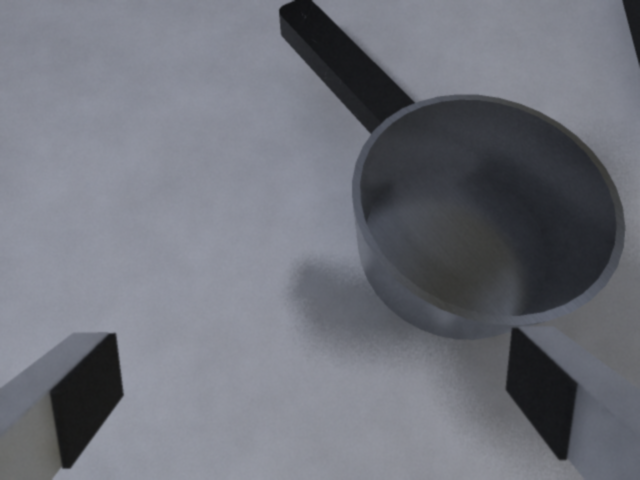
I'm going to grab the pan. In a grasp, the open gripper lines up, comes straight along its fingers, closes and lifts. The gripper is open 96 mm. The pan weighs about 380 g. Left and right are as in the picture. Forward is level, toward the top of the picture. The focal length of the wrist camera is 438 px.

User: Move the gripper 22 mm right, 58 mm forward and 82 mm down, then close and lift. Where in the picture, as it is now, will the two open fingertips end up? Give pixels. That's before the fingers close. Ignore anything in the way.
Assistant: (261, 273) and (462, 271)

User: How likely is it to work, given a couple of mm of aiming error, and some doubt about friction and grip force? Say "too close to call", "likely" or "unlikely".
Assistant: unlikely
